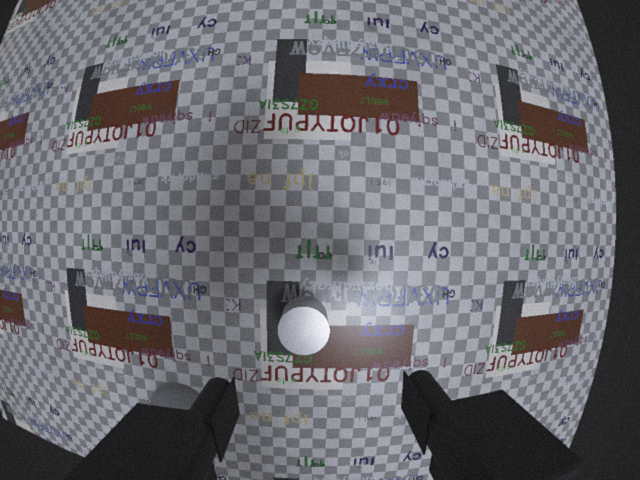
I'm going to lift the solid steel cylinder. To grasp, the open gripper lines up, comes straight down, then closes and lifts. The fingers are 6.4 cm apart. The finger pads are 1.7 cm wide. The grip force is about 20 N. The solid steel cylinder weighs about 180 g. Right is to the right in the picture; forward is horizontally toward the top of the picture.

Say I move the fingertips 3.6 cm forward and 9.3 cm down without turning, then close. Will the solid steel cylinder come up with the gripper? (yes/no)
no
